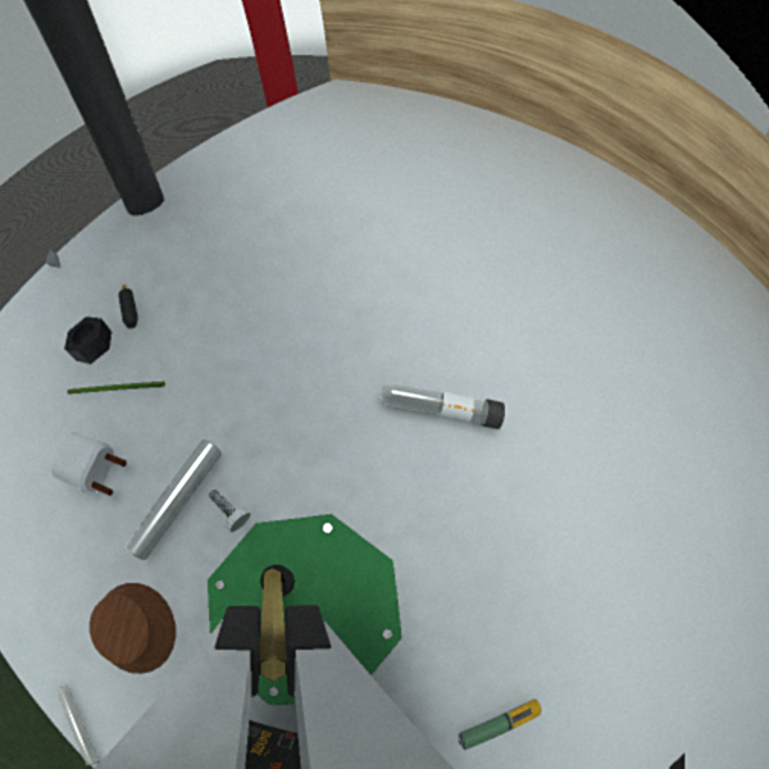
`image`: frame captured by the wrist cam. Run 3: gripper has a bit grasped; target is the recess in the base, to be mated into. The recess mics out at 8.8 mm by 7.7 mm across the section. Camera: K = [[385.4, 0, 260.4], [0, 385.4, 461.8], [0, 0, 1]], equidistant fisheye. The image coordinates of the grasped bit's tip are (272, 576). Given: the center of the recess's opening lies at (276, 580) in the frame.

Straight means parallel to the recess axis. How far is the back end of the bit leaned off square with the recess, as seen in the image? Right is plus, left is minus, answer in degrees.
8°

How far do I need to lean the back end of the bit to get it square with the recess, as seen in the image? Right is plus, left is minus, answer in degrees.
-8°

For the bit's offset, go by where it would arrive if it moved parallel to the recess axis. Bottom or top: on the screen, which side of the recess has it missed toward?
top

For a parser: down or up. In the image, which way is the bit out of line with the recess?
up

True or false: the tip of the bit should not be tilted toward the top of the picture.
True

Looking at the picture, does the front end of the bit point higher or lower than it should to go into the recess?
higher

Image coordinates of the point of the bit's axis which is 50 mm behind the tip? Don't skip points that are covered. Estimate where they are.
(272, 621)

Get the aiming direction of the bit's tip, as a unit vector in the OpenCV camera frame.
[0.03, -0.01, 1.00]

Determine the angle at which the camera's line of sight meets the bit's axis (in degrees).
18°

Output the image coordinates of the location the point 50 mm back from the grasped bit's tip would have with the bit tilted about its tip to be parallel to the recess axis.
(248, 567)

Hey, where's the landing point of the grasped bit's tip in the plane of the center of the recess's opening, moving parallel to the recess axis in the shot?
(273, 576)

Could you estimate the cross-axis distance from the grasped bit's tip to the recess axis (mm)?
2 mm
